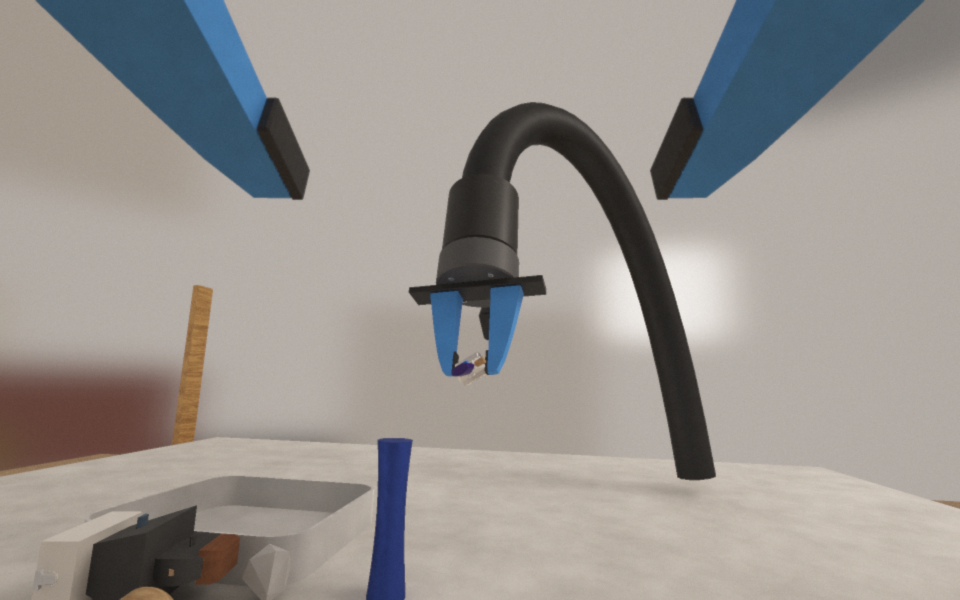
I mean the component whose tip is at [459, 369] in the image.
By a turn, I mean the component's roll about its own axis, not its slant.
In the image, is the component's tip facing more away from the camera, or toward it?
Toward
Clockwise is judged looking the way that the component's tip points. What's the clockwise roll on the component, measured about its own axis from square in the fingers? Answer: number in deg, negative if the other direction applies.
27
